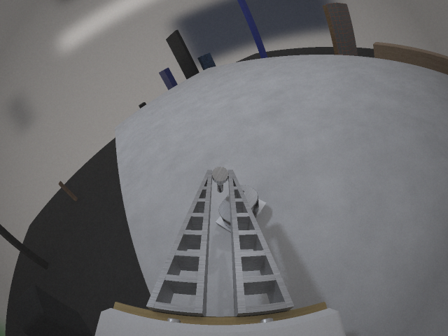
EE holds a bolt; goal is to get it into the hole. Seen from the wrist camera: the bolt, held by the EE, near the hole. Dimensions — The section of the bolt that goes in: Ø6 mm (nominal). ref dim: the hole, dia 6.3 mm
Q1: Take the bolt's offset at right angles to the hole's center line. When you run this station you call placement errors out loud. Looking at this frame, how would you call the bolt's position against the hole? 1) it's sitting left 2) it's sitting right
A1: 1
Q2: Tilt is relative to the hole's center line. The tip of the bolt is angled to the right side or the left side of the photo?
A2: It is angled to the left side.
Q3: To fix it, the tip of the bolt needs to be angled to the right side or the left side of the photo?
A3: It needs to be angled to the right side.
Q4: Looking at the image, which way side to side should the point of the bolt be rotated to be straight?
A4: Right
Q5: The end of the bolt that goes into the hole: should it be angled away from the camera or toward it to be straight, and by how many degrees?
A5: Toward the camera, 14°
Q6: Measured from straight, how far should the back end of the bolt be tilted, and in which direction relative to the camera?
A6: 14°, away from the camera
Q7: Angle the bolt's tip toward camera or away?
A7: toward
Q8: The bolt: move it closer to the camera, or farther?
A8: Closer
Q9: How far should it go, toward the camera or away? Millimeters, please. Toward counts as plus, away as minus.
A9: +5.2 mm
